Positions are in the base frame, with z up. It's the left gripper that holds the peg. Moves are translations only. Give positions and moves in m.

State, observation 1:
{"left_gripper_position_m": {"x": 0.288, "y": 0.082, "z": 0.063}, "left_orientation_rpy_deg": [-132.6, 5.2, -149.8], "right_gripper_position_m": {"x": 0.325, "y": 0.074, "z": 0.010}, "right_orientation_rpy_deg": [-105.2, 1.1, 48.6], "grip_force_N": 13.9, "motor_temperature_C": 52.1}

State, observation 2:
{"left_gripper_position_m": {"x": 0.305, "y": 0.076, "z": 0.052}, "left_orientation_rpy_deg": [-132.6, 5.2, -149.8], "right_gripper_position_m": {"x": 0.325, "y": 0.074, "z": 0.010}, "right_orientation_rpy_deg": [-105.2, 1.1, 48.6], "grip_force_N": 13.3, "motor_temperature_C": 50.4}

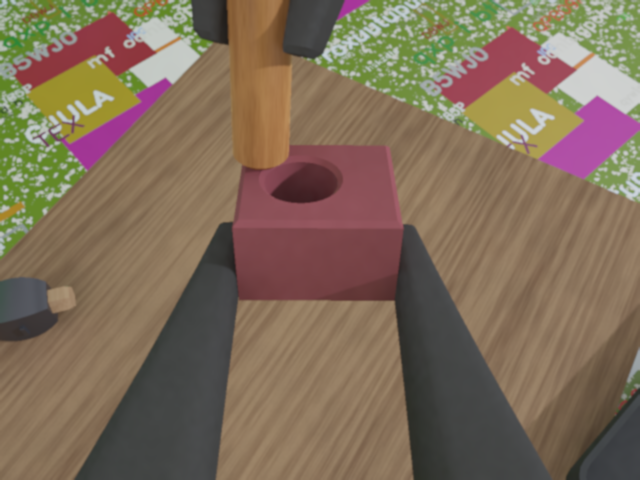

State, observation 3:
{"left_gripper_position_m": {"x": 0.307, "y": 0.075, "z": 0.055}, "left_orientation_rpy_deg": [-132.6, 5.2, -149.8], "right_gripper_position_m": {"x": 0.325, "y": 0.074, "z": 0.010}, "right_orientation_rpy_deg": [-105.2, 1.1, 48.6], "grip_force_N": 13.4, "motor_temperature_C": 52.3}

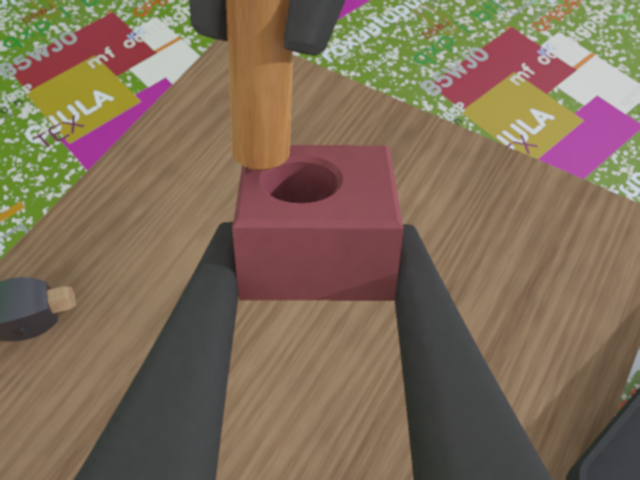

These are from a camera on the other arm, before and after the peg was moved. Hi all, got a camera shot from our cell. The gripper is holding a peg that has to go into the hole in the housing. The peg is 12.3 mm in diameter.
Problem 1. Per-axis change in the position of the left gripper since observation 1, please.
{"x": 0.019, "y": -0.007, "z": -0.008}
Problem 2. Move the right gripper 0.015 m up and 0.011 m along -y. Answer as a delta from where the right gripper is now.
{"x": 0.000, "y": -0.011, "z": 0.015}
